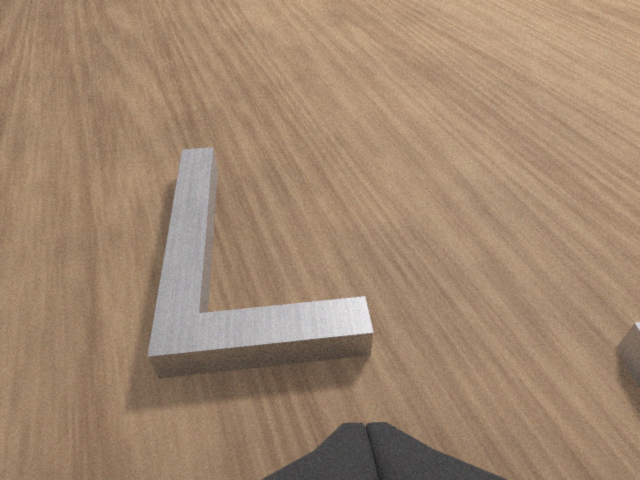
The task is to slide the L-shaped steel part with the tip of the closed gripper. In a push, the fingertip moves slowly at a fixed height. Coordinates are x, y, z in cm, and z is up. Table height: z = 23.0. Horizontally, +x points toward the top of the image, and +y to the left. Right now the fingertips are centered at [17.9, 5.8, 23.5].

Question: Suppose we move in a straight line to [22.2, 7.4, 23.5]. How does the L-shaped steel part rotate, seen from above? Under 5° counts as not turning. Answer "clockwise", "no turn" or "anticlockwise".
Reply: anticlockwise

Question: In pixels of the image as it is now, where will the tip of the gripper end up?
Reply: [308, 319]

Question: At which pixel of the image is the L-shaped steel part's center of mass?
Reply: [218, 268]
